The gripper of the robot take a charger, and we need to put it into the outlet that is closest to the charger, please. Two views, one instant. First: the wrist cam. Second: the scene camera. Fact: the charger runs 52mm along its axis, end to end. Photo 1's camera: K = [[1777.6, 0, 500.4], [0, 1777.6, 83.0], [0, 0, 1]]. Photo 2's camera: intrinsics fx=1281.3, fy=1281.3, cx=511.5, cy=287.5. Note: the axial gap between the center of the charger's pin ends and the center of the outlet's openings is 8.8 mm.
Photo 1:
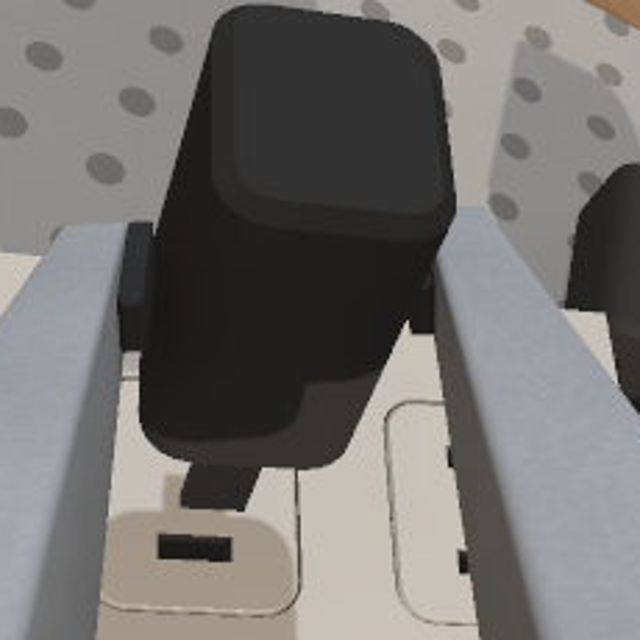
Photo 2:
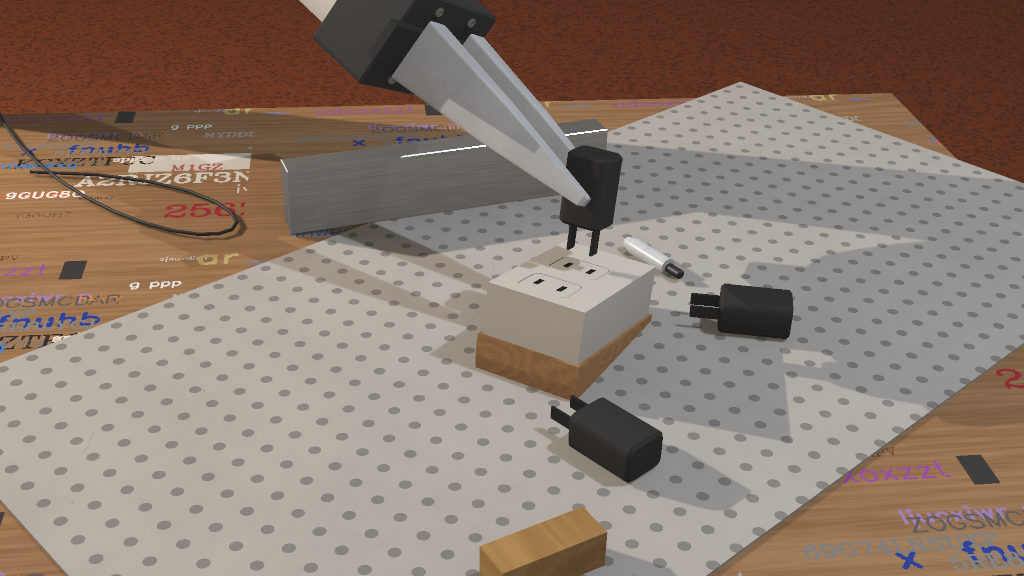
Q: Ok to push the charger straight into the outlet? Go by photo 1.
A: Yes. It's lined up and straight, so guide it straight in.
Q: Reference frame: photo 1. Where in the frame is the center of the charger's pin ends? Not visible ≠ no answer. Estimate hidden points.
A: (211, 448)
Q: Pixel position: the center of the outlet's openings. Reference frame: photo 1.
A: (195, 491)
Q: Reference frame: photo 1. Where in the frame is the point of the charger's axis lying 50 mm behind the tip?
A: (332, 118)
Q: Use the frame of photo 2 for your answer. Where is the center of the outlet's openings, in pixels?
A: (579, 268)
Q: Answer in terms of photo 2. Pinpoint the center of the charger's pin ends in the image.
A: (581, 251)
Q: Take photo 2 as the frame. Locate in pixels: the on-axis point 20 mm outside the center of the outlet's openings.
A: (584, 230)
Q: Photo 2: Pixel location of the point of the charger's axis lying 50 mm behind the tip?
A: (595, 155)
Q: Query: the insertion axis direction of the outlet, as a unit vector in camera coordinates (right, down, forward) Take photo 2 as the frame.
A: [-0.11, 0.92, 0.37]
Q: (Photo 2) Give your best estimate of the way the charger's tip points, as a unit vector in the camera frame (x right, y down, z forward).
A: [-0.11, 0.92, 0.36]
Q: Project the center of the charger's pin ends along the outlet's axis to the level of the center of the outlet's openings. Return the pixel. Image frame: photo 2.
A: (579, 268)
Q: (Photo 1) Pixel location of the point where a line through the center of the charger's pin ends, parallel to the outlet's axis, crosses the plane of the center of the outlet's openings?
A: (194, 493)
